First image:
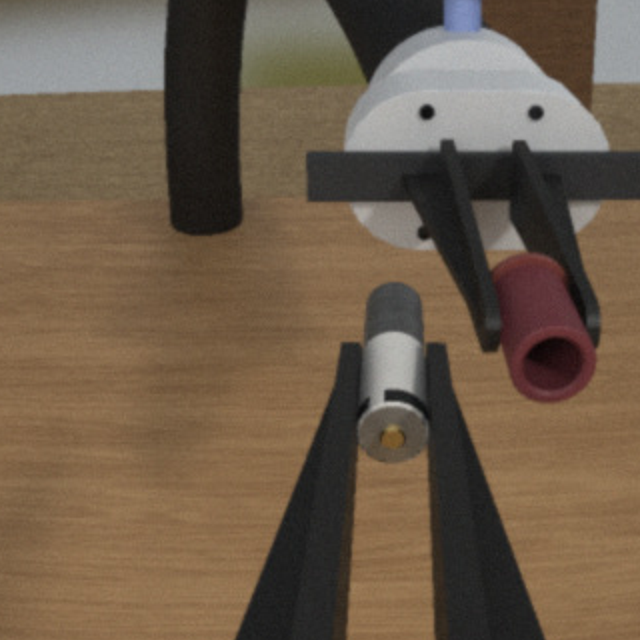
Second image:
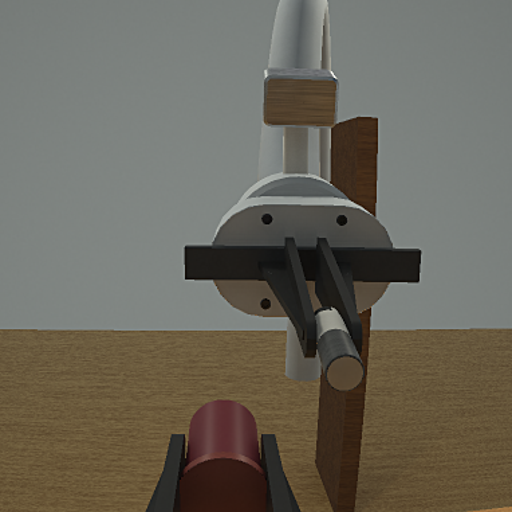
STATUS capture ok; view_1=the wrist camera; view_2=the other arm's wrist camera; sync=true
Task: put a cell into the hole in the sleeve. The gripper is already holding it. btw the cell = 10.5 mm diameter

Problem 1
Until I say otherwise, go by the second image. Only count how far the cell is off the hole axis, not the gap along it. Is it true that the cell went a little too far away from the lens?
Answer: No

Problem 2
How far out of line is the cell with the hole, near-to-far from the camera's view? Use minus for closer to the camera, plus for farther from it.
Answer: -6.8 mm

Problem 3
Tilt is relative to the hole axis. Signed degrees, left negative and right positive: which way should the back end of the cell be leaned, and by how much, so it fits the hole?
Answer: -2.5°

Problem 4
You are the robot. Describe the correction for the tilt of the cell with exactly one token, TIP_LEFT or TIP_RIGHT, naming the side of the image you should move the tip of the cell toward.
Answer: TIP_RIGHT

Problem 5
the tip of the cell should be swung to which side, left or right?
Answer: right

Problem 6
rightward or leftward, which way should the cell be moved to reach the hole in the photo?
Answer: leftward
